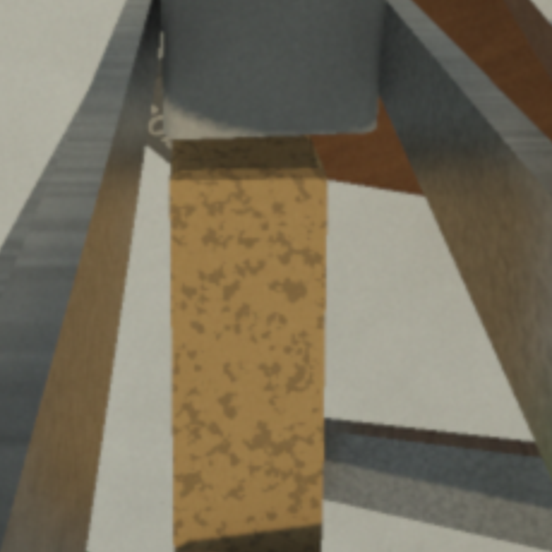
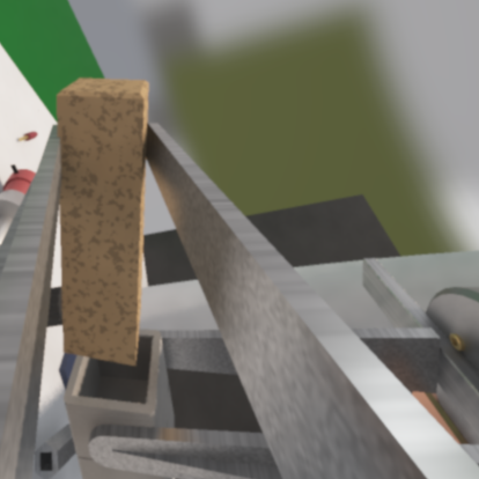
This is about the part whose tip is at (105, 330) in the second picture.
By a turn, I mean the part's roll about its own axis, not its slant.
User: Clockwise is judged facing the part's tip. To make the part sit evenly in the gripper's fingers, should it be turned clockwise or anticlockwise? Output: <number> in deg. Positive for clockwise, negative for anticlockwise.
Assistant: 13.8
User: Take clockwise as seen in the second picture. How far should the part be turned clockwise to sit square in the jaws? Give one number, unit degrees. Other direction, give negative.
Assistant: -13.8
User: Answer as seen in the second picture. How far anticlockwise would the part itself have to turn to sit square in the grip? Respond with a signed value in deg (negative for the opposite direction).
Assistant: 13.8
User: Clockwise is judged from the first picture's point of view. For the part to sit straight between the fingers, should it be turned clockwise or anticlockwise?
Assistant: Clockwise
